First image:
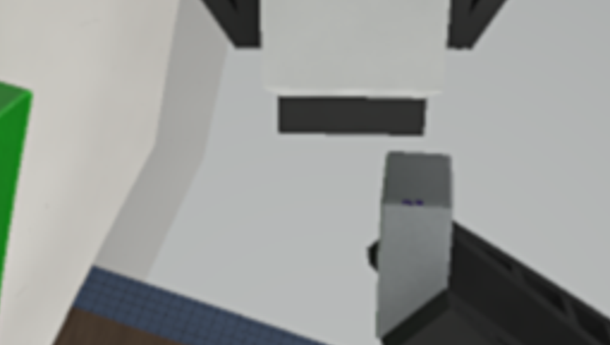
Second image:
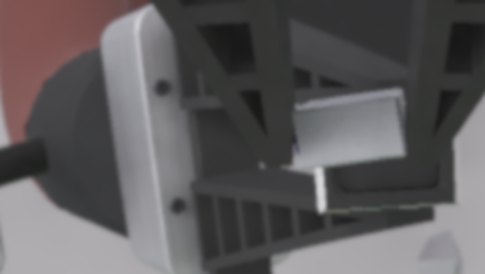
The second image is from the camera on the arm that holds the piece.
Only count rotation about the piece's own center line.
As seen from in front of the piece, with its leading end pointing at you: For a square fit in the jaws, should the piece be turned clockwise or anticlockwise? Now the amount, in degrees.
anticlockwise, 9°

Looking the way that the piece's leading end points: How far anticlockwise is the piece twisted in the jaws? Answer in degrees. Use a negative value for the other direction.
9
